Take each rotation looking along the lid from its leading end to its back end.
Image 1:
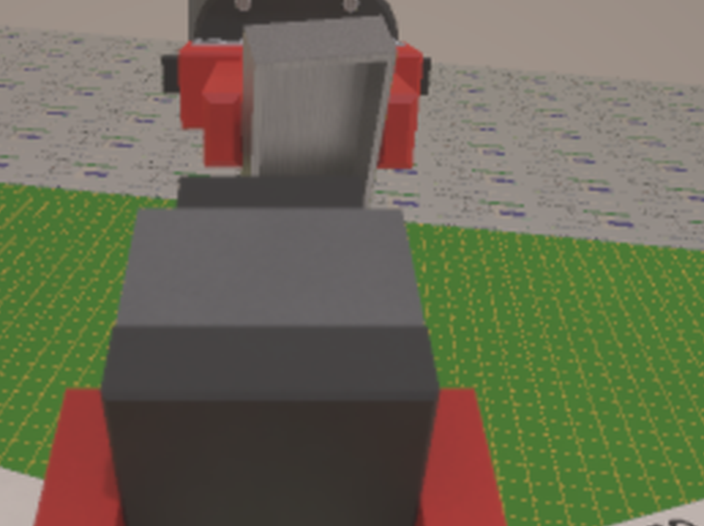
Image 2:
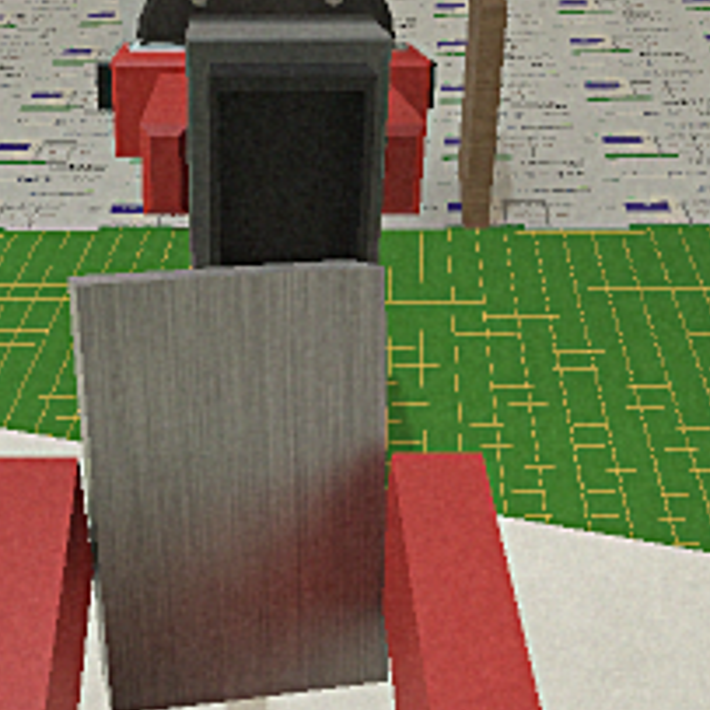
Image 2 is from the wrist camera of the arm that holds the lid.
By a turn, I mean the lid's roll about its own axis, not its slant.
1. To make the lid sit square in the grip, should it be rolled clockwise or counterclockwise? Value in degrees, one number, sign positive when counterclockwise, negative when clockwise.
+2.2
